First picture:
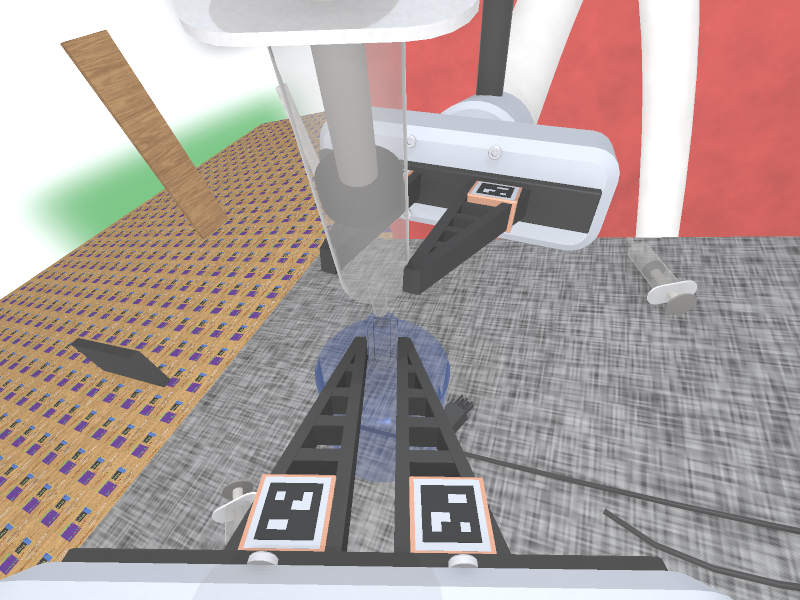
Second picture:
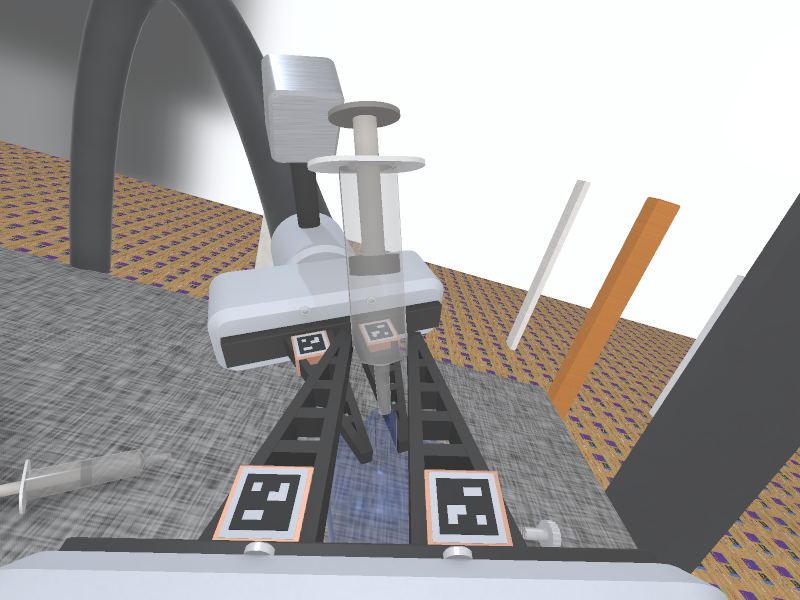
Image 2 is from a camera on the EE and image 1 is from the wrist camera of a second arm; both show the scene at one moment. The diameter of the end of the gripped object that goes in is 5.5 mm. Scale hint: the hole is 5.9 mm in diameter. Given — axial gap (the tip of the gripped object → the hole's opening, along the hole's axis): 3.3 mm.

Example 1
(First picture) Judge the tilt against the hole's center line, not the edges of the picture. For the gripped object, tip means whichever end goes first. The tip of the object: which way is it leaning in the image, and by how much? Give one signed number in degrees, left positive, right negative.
-4°
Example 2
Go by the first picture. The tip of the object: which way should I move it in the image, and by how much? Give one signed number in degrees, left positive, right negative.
4°
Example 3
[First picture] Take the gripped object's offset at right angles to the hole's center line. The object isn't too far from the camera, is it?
Yes, it is.
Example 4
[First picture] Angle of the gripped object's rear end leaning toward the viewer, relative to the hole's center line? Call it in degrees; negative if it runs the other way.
17
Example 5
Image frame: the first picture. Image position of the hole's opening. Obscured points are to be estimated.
(381,321)
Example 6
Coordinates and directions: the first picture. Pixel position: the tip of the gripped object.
(380,310)
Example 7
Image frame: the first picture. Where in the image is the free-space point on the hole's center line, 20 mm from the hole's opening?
(380,273)
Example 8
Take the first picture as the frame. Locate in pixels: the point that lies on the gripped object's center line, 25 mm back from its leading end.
(373,266)
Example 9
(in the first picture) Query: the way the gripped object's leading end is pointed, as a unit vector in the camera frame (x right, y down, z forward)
[0.03, 0.50, 0.87]
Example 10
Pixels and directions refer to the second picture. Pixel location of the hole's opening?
(382,416)
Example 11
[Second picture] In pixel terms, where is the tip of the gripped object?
(384,412)
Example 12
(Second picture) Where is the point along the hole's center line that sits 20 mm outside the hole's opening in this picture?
(381,371)
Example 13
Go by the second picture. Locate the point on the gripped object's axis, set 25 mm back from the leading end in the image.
(380,345)
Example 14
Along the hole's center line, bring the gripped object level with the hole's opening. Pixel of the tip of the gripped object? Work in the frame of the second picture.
(384,419)
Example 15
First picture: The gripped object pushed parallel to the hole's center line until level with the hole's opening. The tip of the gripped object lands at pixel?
(380,317)
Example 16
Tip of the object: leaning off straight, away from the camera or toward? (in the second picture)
Toward
